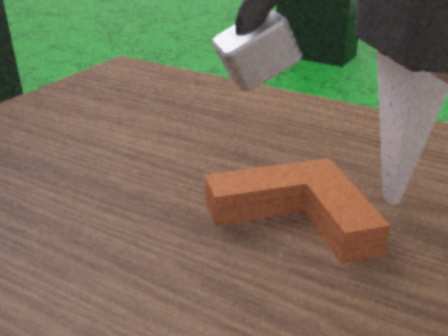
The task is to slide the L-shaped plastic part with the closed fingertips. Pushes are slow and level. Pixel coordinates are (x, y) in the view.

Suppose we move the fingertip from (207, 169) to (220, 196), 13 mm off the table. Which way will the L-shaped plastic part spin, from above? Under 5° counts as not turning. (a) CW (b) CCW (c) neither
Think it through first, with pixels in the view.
In the view, it goes mostly down.
The center of mass is at (300, 200).
The push's line passes left of the center of mass.
Pushing down, left of the center of mass, turns it counterclockwise.
Answer: b
